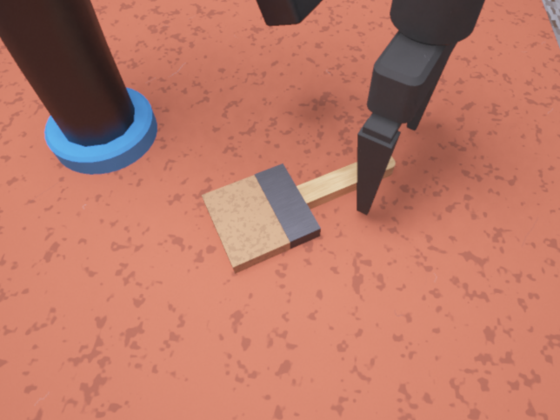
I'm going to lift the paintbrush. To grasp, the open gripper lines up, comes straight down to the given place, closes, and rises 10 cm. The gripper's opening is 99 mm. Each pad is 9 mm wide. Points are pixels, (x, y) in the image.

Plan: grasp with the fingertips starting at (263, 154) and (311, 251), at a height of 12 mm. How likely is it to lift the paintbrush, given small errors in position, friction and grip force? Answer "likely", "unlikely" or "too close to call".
too close to call
